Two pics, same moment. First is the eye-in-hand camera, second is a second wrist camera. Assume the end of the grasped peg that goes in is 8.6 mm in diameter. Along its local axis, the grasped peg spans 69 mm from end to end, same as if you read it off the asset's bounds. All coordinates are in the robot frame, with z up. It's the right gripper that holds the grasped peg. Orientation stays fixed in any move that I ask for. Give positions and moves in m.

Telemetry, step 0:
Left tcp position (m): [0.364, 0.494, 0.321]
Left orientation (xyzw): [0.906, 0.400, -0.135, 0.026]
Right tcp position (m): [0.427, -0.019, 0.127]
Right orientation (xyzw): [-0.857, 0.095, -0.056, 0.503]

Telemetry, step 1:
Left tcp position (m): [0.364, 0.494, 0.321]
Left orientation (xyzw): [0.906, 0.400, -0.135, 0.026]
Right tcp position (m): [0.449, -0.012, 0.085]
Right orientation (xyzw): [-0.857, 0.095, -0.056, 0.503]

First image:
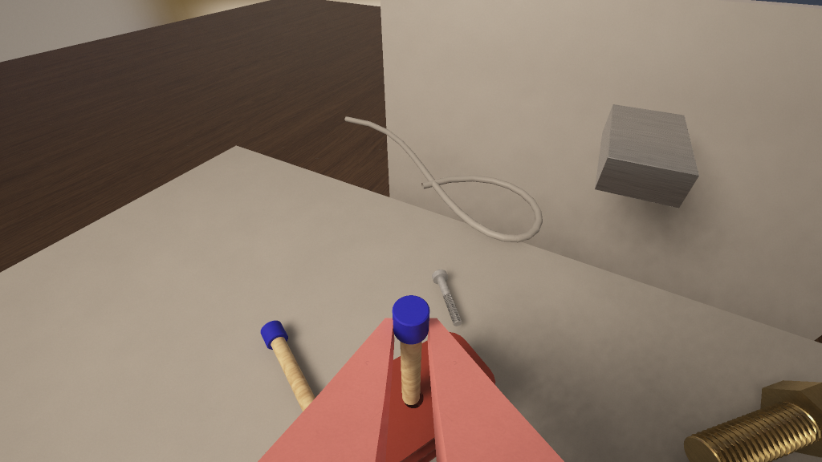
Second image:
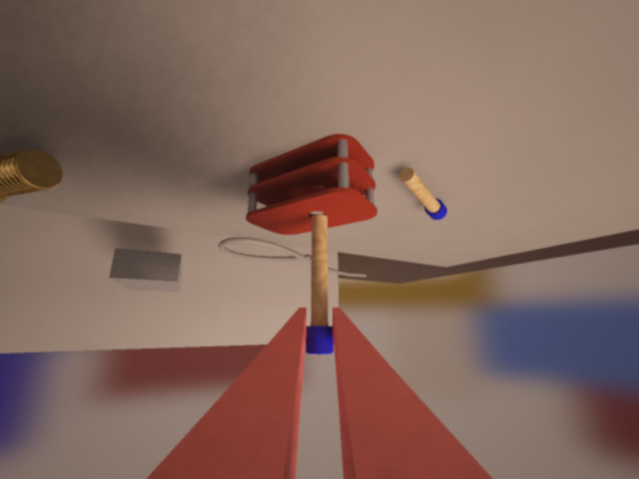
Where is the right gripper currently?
[0.449, -0.012, 0.085]

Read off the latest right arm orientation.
[-0.857, 0.095, -0.056, 0.503]

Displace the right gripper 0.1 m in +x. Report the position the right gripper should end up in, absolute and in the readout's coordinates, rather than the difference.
[0.549, -0.012, 0.085]
